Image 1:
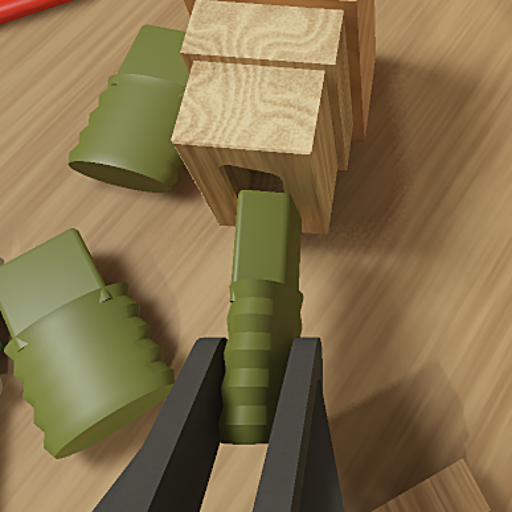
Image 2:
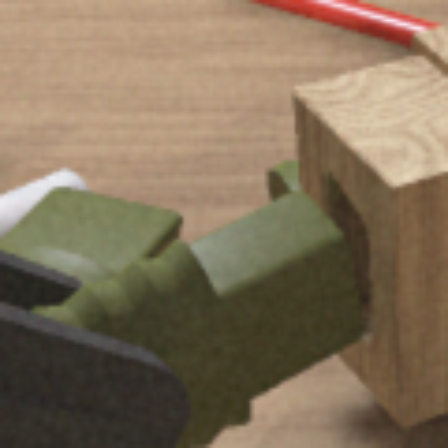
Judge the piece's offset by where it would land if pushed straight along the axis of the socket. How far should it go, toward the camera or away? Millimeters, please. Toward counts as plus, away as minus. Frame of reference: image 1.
-3.5 mm
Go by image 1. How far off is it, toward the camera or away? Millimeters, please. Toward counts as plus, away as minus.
+3.5 mm
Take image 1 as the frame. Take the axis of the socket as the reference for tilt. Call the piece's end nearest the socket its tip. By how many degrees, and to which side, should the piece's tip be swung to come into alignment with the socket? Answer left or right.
7.0 degrees, right
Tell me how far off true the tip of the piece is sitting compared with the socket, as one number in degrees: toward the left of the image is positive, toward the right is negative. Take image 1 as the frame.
7.0°
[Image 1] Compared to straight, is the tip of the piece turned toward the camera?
Yes
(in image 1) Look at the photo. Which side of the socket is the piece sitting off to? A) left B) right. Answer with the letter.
B
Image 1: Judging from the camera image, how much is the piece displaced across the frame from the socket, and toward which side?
3.2 mm toward the right
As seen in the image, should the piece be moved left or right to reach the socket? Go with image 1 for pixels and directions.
Left
